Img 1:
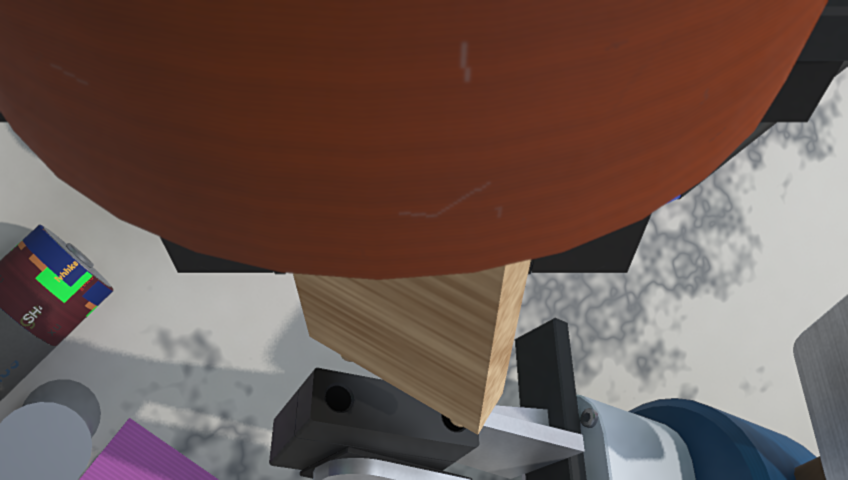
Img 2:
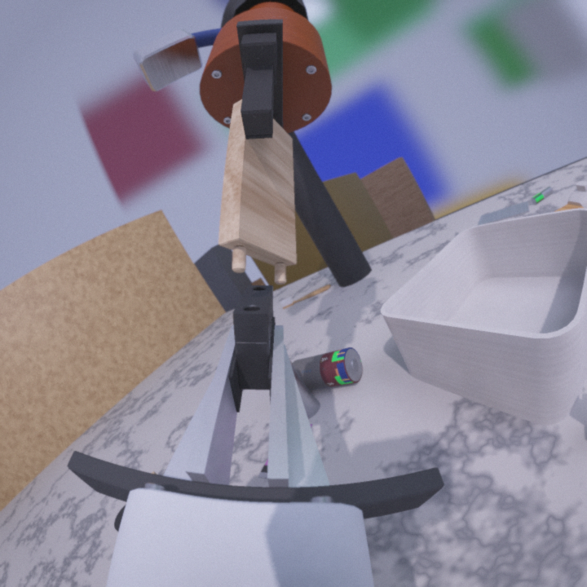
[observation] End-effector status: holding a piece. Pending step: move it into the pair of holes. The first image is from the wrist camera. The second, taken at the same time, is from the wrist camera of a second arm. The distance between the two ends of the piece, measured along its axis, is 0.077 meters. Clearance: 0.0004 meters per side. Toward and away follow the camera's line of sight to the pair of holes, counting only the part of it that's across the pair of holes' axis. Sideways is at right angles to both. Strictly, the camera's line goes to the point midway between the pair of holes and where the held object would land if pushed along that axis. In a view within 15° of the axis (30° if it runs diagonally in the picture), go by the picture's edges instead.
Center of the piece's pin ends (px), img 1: [404, 383]
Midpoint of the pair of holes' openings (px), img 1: [398, 408]
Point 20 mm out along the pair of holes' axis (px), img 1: [443, 367]
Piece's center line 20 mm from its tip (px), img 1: [402, 336]
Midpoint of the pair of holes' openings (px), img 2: [256, 297]
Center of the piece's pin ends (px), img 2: [261, 278]
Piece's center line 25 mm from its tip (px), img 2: [262, 214]
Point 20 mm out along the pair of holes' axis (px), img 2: [254, 241]
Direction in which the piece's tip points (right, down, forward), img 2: [0.03, 0.99, -0.17]
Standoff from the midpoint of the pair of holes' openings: 6.6 mm
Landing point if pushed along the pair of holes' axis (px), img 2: [262, 295]
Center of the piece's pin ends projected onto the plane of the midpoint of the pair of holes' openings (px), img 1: [391, 396]
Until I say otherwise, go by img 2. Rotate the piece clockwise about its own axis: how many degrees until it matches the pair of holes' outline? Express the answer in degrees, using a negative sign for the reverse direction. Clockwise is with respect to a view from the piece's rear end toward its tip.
-32
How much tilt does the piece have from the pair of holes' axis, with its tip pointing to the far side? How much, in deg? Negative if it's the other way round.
-25
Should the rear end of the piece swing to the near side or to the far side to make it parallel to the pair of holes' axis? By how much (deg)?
25 degrees to the near side
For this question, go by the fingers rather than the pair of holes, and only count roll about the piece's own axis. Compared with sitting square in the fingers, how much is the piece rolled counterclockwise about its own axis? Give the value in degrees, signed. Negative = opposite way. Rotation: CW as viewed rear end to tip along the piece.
-32
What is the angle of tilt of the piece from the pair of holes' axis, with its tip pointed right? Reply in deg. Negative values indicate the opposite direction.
-1
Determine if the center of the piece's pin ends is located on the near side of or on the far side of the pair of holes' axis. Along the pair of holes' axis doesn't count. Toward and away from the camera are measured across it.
Far side
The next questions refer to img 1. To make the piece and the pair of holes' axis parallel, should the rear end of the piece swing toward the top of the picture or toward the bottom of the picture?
Down
